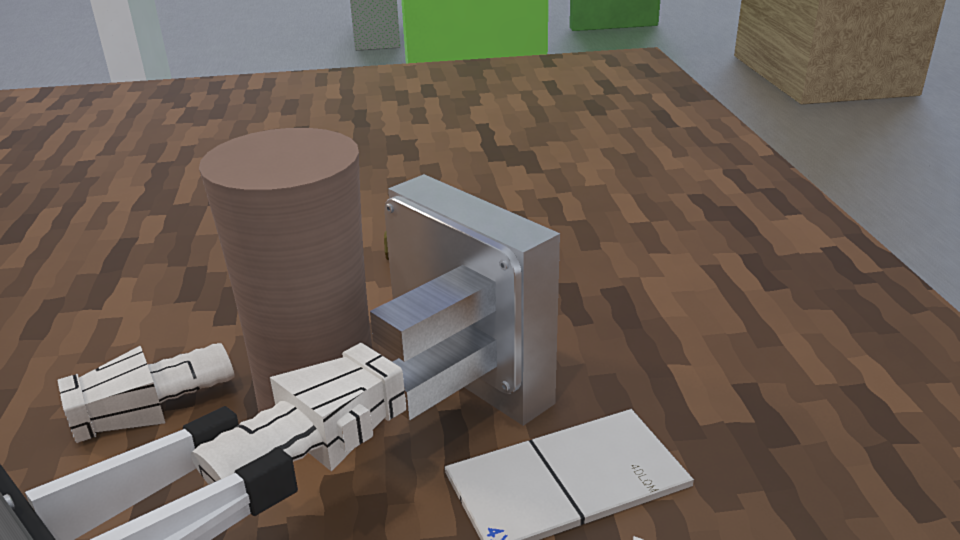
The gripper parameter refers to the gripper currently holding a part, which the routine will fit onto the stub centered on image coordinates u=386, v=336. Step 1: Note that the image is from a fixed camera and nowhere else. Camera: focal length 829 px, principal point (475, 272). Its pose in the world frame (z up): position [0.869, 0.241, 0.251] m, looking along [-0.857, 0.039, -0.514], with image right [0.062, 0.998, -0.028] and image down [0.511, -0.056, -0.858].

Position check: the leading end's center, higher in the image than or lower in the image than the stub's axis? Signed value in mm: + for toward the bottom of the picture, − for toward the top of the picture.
13

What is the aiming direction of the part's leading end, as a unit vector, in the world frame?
[-0.66, 0.75, -0.01]

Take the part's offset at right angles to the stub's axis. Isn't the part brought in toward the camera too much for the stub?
Yes

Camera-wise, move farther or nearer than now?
Farther

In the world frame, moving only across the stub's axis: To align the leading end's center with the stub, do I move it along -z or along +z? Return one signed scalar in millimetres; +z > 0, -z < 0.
8

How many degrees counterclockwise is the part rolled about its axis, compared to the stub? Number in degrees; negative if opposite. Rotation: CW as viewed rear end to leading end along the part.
1.2

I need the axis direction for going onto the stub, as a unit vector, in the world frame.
[-0.64, 0.77, 0.00]

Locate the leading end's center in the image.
(383, 376)

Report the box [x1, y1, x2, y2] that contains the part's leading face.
[360, 341, 407, 411]

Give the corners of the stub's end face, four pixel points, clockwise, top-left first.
(369, 311), (401, 331), (404, 362), (373, 341)

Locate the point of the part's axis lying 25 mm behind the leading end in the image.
(329, 407)

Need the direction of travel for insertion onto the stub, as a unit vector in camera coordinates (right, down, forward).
[0.73, -0.37, 0.58]

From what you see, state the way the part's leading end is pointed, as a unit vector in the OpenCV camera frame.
[0.71, -0.37, 0.59]

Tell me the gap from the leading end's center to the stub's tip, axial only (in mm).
11

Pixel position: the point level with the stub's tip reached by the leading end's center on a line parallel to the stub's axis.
(405, 363)

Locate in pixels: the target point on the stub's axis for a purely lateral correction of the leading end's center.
(365, 347)
